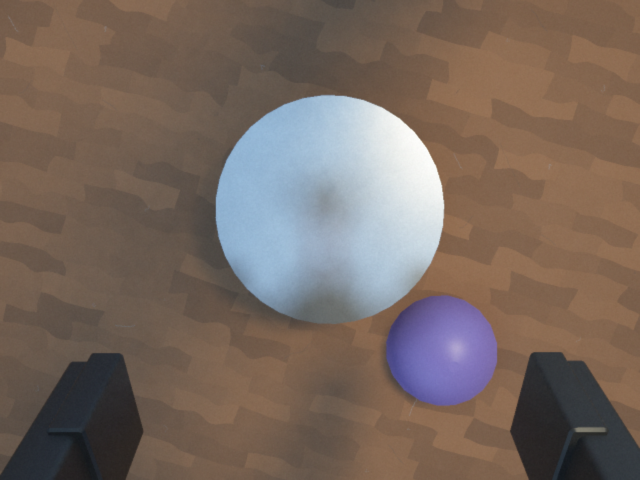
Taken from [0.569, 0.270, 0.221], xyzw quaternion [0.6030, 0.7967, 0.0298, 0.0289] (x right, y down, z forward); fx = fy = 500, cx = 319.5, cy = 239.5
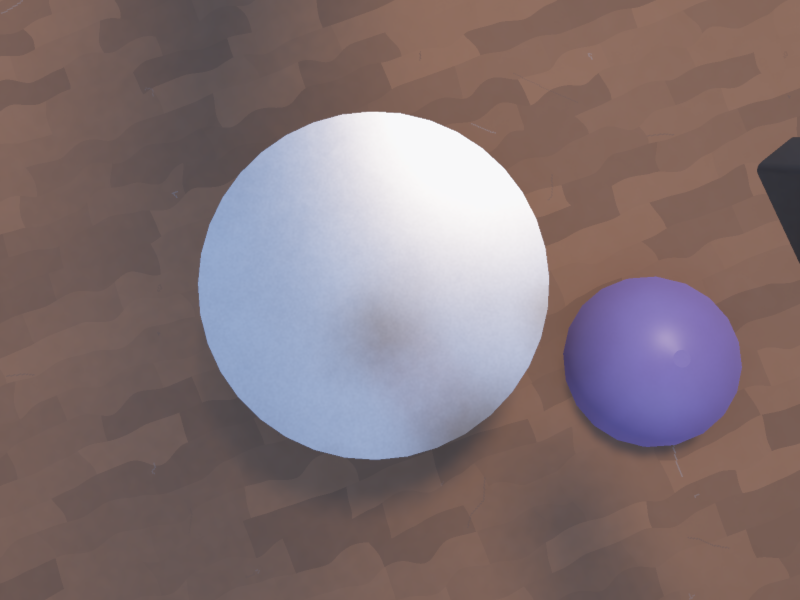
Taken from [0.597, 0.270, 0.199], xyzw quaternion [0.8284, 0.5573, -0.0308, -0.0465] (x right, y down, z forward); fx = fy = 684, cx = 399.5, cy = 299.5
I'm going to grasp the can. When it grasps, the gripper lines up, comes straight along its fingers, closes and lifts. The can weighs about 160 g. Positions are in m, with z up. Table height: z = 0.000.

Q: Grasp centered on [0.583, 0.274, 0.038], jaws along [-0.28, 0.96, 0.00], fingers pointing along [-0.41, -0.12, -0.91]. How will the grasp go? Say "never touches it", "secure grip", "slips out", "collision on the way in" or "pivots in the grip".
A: slips out
